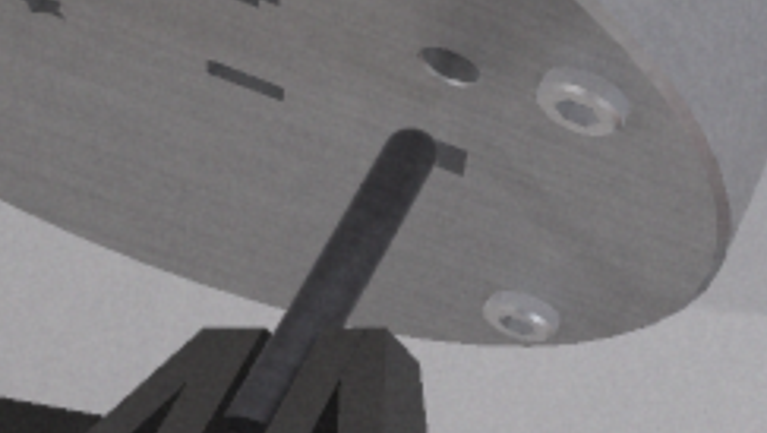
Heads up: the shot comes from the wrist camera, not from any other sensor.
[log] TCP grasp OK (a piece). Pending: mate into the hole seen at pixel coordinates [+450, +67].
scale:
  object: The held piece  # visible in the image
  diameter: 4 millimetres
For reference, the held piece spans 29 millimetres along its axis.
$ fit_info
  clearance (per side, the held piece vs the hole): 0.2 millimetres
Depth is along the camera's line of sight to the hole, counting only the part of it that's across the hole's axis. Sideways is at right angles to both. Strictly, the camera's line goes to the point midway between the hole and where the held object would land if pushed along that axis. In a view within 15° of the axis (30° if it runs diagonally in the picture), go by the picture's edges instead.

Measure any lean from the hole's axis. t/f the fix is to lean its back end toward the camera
false
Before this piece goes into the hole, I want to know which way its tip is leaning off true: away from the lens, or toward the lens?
Away from the lens
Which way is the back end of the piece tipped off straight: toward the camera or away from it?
The back end is tipped toward the camera.
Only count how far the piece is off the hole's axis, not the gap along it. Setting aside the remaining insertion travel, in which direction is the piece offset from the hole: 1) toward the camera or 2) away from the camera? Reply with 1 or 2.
2
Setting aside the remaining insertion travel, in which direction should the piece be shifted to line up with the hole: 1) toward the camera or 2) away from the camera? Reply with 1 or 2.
1
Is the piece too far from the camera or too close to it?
Too far from the camera, by 6.5 mm.
